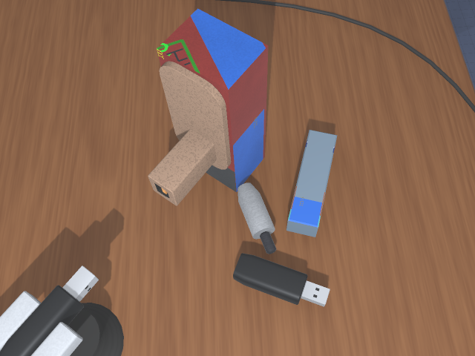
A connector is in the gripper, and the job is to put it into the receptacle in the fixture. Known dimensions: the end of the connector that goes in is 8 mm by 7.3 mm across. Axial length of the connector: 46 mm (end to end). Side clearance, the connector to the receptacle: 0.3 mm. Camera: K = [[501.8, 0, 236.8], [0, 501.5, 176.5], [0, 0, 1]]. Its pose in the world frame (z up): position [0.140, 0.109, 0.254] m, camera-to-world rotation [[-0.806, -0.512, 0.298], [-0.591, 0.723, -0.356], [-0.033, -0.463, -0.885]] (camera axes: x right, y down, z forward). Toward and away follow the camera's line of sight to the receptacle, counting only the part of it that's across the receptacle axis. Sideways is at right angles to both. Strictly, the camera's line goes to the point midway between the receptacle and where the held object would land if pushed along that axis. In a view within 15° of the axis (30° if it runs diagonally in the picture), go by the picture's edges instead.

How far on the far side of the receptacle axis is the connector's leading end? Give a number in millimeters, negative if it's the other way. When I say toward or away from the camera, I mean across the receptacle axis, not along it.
0.0

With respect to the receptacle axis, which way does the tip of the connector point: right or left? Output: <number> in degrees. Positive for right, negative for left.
0.0

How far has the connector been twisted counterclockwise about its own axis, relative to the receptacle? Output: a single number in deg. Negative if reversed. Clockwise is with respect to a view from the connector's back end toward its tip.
0.0

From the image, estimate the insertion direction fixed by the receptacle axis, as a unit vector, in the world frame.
[0.00, -1.00, 0.00]

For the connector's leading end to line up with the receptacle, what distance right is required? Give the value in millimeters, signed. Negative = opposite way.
-0.2

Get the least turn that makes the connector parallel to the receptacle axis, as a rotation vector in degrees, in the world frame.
[0, 0, 0]

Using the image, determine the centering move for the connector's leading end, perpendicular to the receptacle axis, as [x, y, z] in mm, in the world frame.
[0.2, 0.0, 0.1]

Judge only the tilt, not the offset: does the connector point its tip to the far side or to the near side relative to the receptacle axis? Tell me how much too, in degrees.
Far side, 0.1°

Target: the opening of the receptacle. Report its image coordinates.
(162, 191)

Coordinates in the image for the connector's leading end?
(91, 273)

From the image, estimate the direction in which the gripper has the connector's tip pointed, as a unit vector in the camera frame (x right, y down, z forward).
[0.59, -0.72, 0.36]

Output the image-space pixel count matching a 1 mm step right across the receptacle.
2.1

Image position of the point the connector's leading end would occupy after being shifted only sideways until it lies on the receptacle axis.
(90, 272)

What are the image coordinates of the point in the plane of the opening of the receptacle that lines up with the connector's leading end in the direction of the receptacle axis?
(162, 191)
